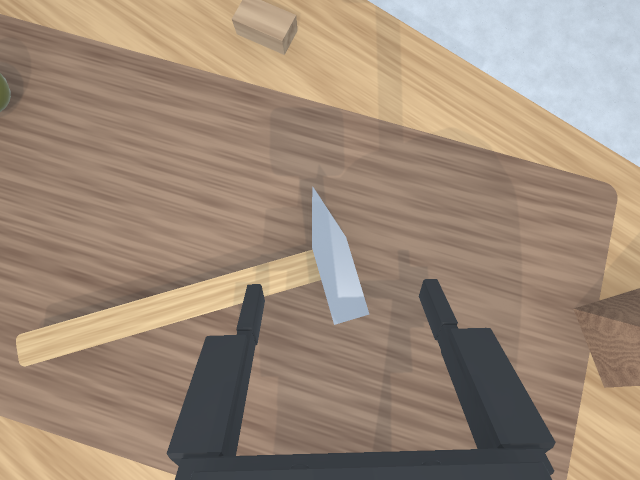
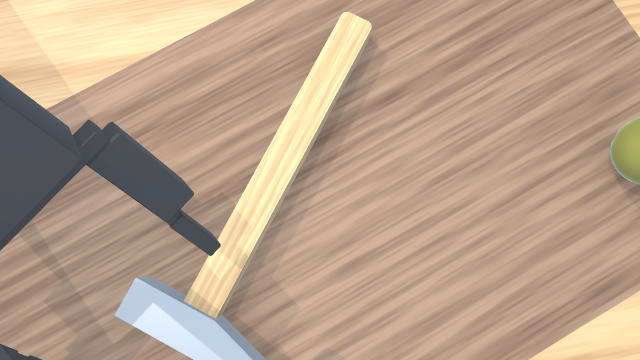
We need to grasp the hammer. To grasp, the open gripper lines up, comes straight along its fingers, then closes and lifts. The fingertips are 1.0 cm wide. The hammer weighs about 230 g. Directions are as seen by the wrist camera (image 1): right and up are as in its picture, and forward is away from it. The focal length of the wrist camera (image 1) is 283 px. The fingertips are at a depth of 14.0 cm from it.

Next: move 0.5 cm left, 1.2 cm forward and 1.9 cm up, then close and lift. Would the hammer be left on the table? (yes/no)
yes

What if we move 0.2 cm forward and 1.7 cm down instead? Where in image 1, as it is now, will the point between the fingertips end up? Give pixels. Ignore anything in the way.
[341, 323]

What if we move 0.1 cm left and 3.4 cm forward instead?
[335, 280]

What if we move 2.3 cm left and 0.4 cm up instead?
[294, 281]

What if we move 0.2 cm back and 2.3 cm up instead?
[342, 244]

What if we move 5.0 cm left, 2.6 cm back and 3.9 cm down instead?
[222, 397]

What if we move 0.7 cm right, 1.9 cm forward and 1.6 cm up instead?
[352, 255]

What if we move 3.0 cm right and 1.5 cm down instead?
[401, 321]
